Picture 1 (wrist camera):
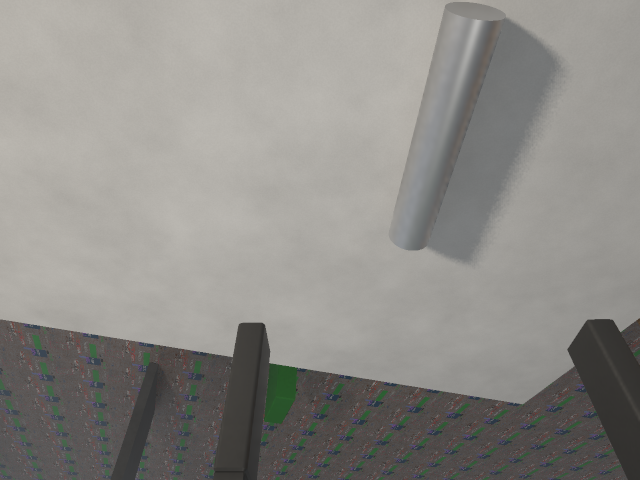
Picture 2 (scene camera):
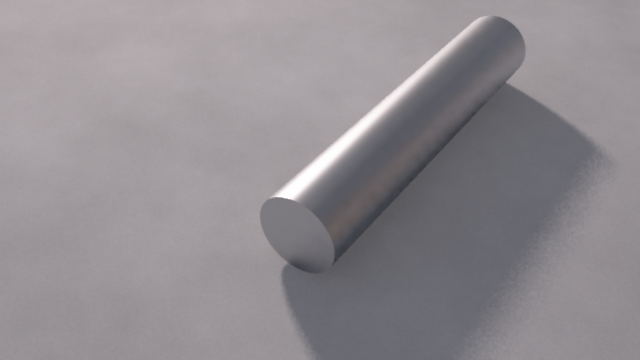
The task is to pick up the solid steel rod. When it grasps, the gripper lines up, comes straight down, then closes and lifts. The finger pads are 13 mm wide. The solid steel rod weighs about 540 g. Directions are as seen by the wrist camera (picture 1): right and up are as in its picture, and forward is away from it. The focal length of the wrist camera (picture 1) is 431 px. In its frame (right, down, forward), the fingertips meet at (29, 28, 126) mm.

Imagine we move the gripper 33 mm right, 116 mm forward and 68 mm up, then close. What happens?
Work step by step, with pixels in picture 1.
Open fingertips: (350, 170) and (510, 167)
Their height above the table: 11 mm
Way in: clear.
The fingers overlap it by 15 mm from their tips.
Width at the pads: 26 mm
Once gripped, the pads press on it about 5° from head-on.
Weight: about 540 g
Center of mass: (435, 145), 16 mm horizontally from the middle of where it's gripped
The pads can hold that.
Answer: It's held firmly, and lifts cleanly.

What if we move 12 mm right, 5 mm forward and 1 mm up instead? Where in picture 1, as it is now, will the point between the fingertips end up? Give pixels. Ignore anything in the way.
(454, 329)

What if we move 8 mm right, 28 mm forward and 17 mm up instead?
(425, 269)
